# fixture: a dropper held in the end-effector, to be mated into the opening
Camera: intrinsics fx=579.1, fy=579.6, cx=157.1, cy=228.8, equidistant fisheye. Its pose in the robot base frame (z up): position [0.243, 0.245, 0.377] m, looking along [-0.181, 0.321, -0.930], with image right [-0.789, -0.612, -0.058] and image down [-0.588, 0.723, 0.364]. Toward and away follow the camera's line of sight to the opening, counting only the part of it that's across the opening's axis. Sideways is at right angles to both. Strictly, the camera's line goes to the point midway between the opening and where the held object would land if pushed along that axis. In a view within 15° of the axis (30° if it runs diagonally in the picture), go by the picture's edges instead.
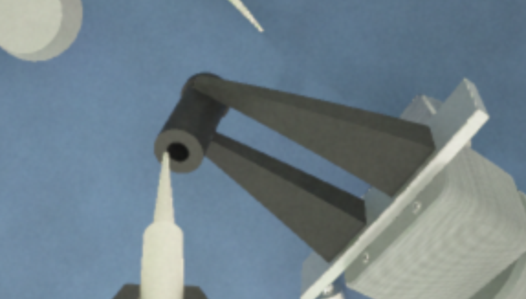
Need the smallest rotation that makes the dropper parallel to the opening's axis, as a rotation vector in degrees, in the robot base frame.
[-10, 11, -5]
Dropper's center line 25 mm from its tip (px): (164, 200)
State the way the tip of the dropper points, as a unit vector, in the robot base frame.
[0.21, -0.23, -0.95]
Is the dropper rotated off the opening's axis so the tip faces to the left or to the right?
Left
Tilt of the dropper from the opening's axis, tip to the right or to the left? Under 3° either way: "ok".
Left
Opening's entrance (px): (178, 152)
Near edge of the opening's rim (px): (182, 143)
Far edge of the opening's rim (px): (173, 160)
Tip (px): (165, 154)
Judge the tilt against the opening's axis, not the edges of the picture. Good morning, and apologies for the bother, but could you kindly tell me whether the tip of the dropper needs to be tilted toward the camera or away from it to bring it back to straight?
Toward
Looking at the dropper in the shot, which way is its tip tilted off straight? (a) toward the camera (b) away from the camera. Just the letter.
b
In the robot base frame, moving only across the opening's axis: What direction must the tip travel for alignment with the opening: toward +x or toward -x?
-x
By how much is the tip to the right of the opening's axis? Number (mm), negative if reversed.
-3.3
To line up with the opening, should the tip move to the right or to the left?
Right
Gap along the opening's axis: 14.0 mm
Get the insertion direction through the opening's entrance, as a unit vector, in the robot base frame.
[0.00, -0.40, -0.92]
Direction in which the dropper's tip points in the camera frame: [0.03, -0.63, 0.77]
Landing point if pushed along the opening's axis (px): (177, 132)
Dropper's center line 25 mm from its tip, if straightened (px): (141, 199)
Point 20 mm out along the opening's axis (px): (161, 184)
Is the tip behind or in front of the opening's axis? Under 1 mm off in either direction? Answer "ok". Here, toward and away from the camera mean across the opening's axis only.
In front
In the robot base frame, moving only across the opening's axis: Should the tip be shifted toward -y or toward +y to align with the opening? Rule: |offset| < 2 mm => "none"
+y
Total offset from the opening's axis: 7.9 mm
